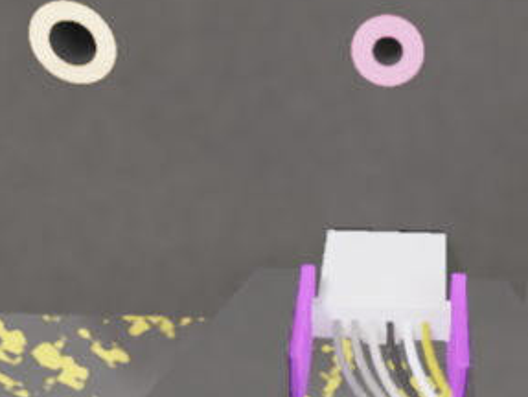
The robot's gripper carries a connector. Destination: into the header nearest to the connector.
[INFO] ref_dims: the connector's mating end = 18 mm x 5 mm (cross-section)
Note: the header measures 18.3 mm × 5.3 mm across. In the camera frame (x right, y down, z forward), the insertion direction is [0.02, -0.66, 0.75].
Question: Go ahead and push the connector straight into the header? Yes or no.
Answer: Yes. It's lined up and straight, so push it straight in.
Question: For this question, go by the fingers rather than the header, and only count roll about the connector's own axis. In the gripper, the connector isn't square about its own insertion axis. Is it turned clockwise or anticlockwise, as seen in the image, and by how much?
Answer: anticlockwise, 2°
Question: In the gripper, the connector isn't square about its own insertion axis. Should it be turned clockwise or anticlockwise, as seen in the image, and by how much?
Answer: clockwise, 2°
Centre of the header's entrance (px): x=386, y=243
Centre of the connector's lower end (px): x=386, y=245
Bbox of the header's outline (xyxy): [328, 228, 445, 259]
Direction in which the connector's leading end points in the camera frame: [0.02, -0.66, 0.75]
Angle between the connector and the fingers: 1°
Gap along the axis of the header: 0 mm
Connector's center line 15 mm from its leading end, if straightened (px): x=383, y=302
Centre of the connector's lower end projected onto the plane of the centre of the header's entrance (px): x=386, y=244
